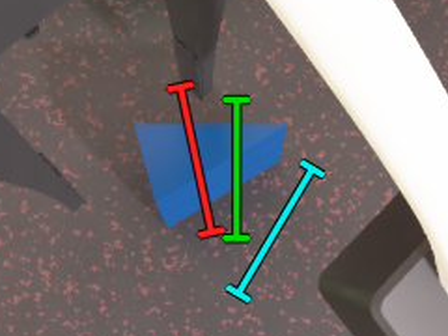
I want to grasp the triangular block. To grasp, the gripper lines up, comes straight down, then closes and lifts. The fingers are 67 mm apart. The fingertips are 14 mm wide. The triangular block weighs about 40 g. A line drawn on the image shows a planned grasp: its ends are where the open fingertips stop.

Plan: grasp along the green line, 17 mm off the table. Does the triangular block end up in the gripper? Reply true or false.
true
